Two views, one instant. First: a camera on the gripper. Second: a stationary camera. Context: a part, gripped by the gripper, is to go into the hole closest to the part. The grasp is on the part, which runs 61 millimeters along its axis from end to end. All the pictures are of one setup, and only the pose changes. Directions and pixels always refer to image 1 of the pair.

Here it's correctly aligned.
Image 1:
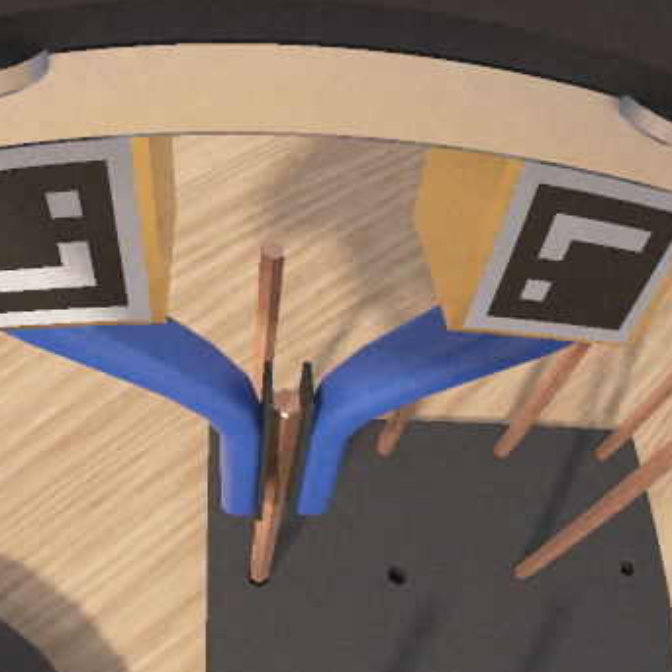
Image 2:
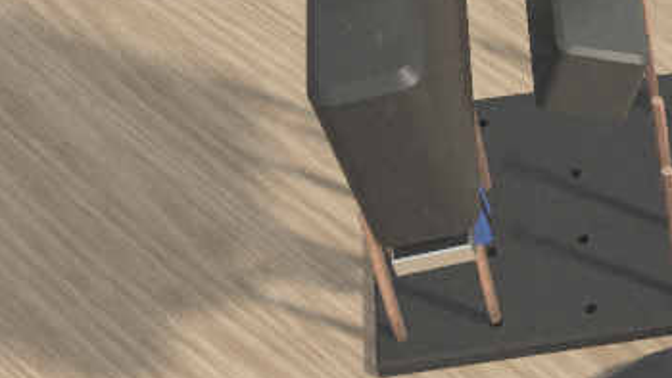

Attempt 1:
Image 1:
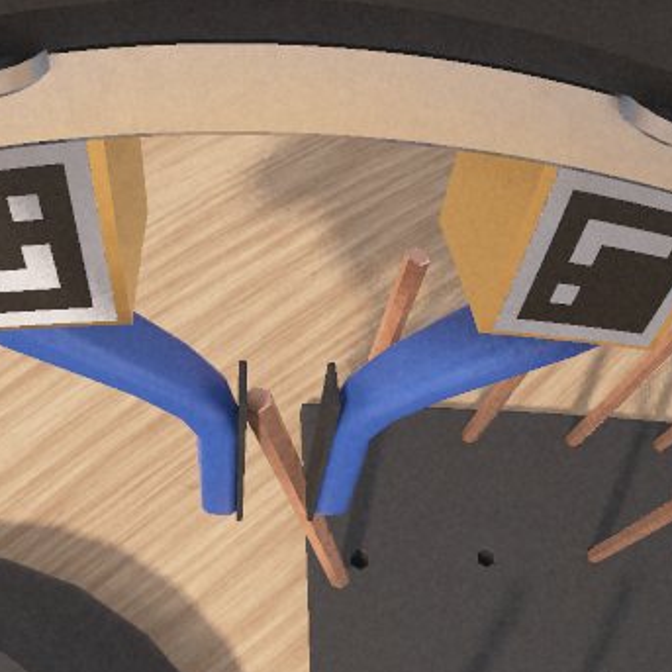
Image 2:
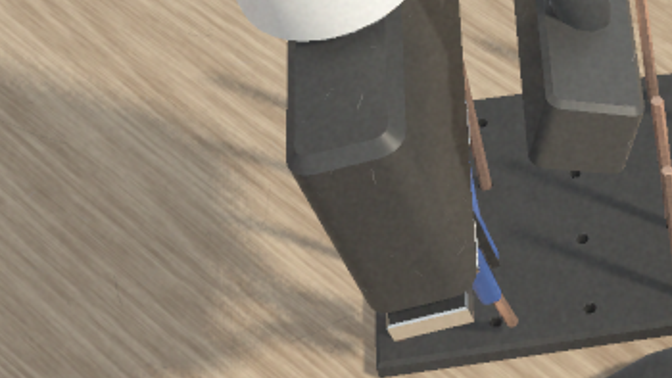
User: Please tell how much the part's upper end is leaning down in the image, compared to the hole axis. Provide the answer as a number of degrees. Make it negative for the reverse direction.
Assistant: -5

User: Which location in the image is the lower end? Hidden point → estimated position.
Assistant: (339, 579)

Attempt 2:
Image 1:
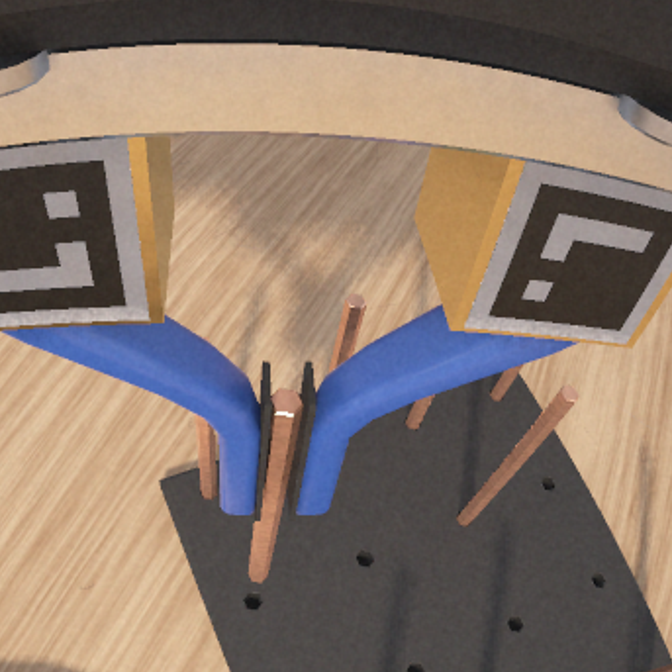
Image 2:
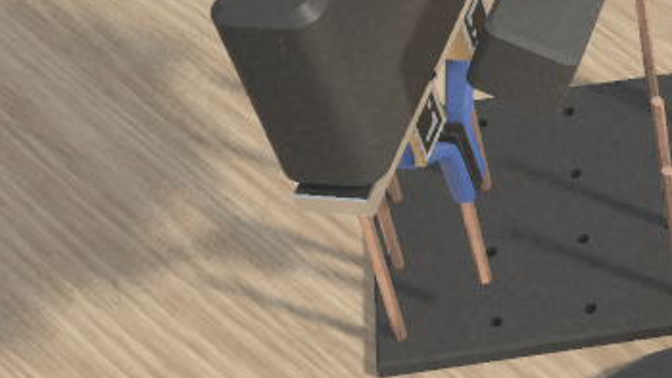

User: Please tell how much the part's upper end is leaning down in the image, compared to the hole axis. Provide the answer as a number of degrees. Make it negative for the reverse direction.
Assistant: 0

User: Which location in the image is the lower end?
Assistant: (257, 574)

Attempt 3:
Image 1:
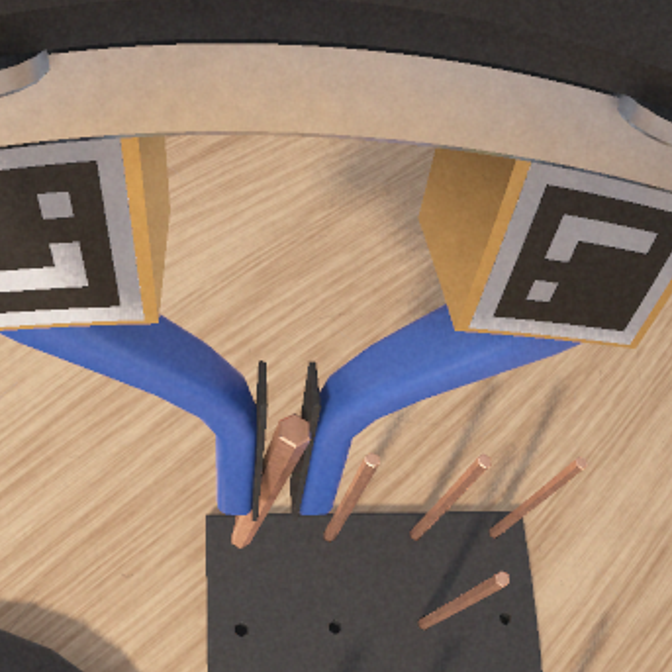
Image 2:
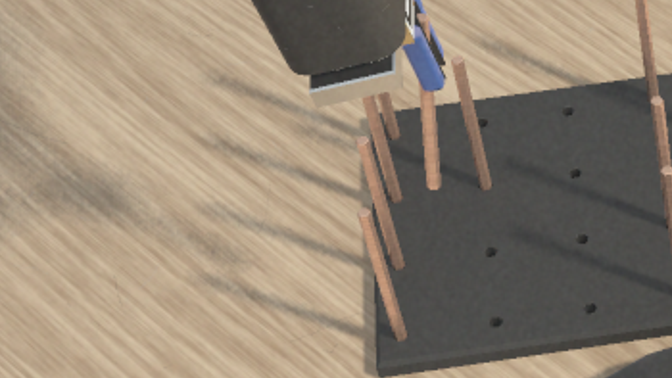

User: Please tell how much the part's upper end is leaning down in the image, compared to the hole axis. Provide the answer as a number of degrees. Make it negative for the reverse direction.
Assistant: +7

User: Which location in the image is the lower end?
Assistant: (240, 539)

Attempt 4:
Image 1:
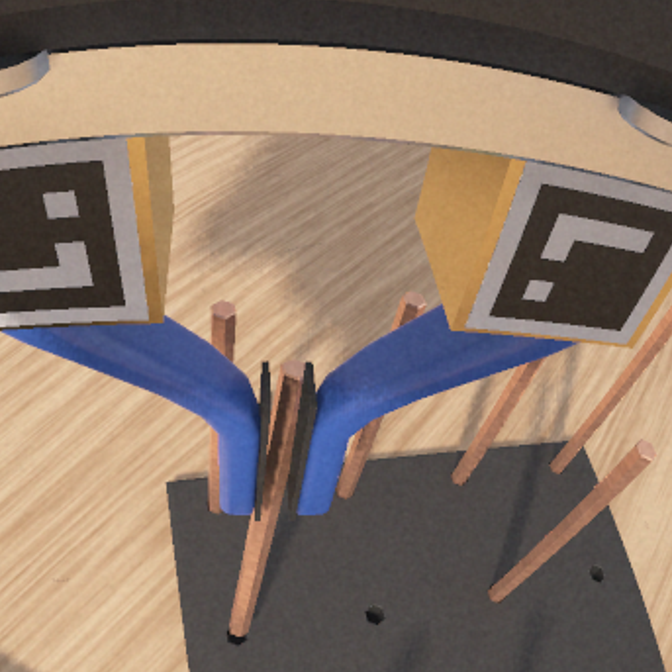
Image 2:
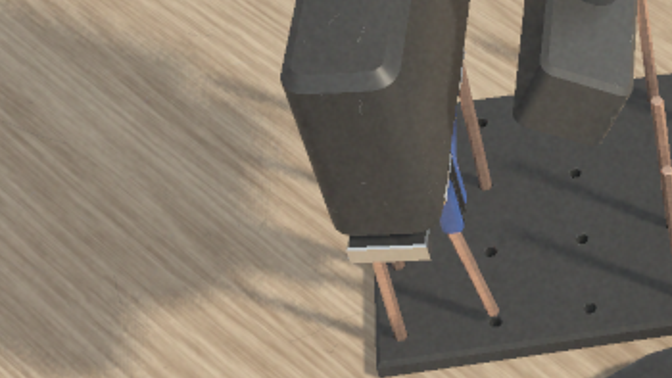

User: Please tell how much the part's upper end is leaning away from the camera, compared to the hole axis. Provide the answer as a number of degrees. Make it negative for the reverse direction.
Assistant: +11

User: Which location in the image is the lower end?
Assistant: (238, 628)
